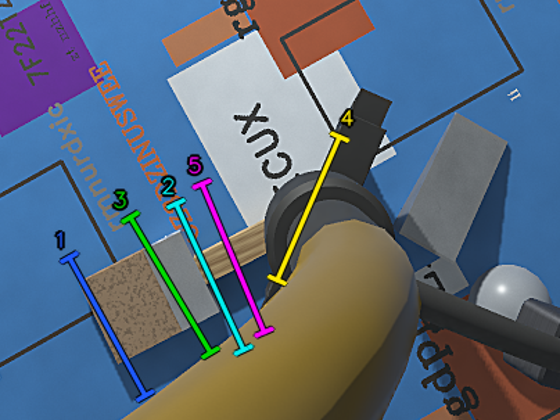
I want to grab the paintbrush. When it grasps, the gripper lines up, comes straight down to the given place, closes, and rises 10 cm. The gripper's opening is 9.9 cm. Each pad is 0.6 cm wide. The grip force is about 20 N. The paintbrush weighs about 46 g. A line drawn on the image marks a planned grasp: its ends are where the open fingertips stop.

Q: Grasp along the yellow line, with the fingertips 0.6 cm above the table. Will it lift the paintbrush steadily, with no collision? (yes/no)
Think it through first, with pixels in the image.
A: Open fingertips: (277, 280) and (339, 136)
Way in: clear.
The fingers overlap it by 0.6 cm from their tips.
They meet a corner or a slope.
That's too steep for friction to hold.
Answer: no
